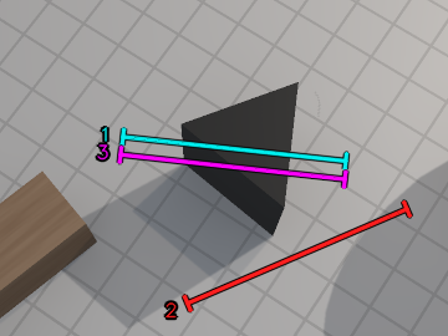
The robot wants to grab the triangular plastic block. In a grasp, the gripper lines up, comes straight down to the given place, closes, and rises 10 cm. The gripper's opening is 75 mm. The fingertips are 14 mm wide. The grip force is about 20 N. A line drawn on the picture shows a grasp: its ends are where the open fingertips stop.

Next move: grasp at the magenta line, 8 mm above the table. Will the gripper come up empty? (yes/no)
no
